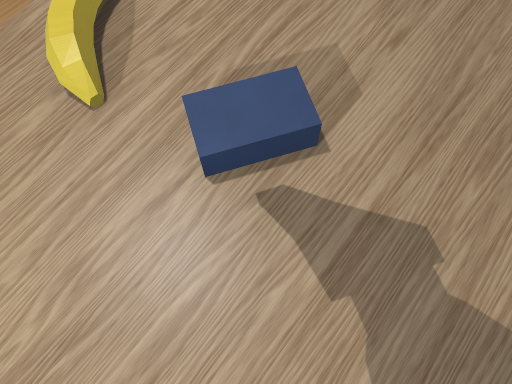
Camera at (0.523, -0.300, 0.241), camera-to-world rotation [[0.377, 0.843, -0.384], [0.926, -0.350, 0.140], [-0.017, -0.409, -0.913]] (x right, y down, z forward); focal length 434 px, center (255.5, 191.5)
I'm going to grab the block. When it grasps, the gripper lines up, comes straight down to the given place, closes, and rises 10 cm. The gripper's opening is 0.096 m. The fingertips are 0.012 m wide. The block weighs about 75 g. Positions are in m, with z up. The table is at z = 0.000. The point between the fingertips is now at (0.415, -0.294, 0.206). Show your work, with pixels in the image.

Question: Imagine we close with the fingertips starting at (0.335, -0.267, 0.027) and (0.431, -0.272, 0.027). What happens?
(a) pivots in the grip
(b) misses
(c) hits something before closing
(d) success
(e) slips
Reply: Open fingertips: (198, 59) and (246, 191)
Their height above the table: 0.027 m
Way in: clear.
Between the pads: nothing. They close 0.002 m short of it.
Answer: b
